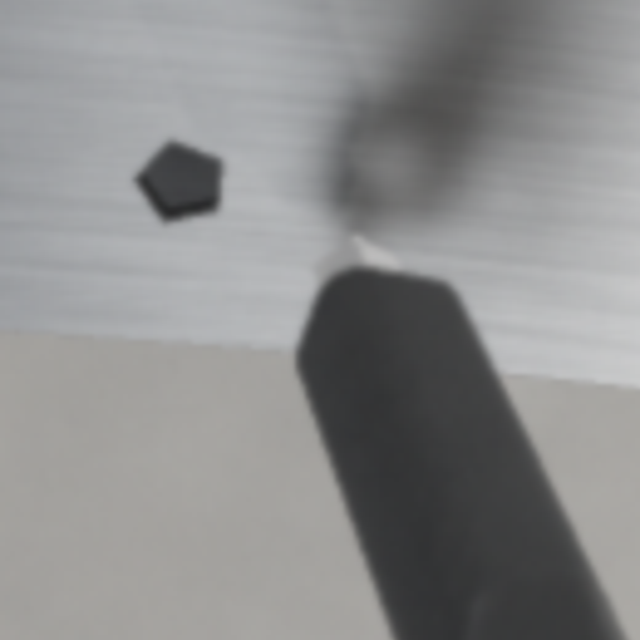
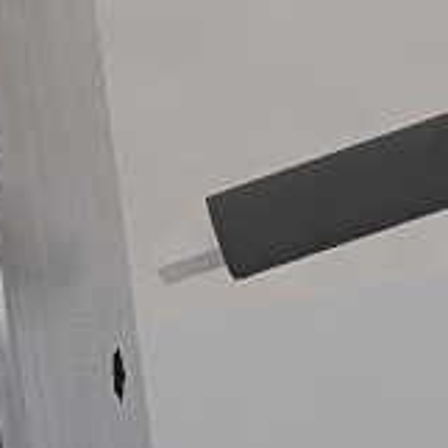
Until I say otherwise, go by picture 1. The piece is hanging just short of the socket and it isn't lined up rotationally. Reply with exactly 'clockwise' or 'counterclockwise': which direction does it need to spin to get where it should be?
counterclockwise
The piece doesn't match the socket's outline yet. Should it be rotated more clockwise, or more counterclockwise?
It should be rotated more counterclockwise.
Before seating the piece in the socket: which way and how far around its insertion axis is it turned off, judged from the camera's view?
clockwise 12°
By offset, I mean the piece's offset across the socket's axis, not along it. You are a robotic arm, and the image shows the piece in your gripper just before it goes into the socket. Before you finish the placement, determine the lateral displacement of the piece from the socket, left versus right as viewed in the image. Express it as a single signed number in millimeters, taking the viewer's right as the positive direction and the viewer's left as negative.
+11.1 mm
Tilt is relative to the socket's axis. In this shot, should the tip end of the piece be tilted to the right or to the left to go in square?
It should be tilted to the right.
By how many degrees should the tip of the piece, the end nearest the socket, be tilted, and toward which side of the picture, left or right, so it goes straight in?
14° to the right
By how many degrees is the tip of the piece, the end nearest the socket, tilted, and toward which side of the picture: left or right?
14° to the left
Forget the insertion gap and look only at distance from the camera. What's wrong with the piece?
Too far from the camera.
